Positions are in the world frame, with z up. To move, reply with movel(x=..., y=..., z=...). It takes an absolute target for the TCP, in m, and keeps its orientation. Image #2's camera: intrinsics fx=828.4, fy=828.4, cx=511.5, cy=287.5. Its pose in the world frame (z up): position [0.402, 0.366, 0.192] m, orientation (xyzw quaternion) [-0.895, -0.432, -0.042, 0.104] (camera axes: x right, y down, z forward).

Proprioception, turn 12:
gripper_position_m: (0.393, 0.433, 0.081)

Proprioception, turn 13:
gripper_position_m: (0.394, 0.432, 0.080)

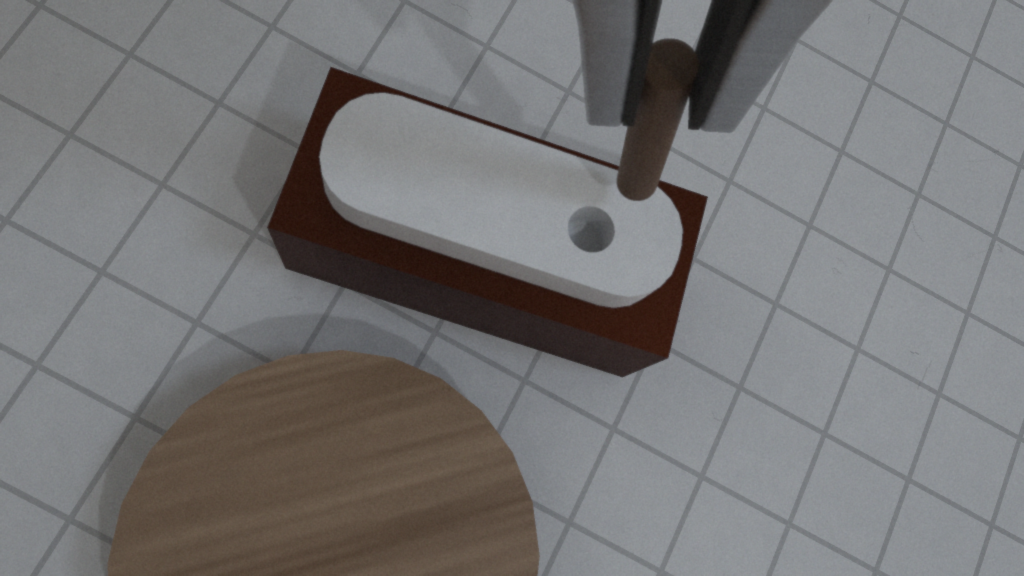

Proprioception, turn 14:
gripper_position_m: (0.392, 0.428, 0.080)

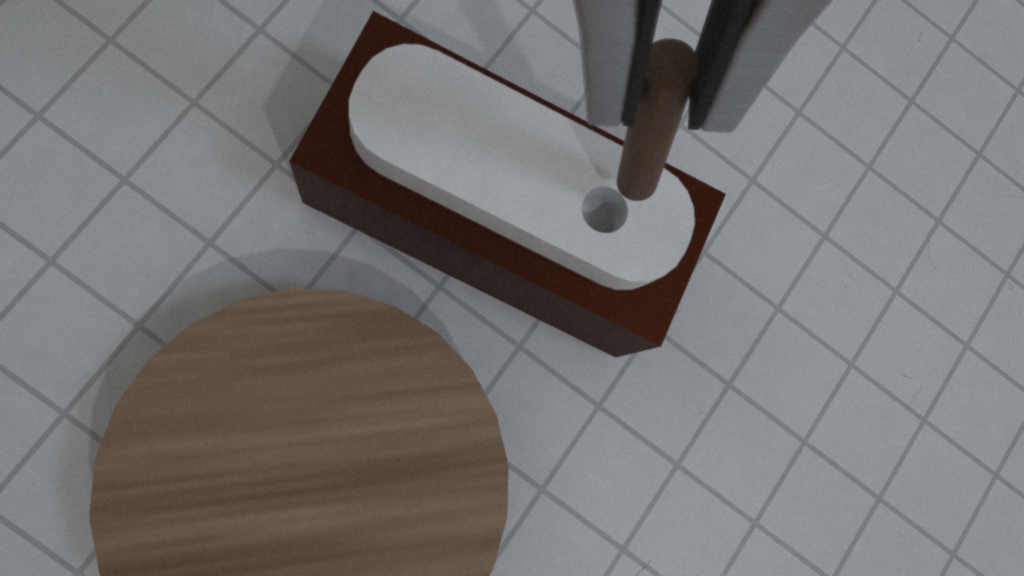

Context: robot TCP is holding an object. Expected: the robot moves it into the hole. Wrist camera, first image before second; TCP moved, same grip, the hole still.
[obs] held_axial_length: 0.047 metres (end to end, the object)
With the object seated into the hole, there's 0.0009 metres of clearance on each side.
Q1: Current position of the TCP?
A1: (0.392, 0.428, 0.080)

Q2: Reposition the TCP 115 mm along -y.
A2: movel(x=0.392, y=0.313, z=0.080)
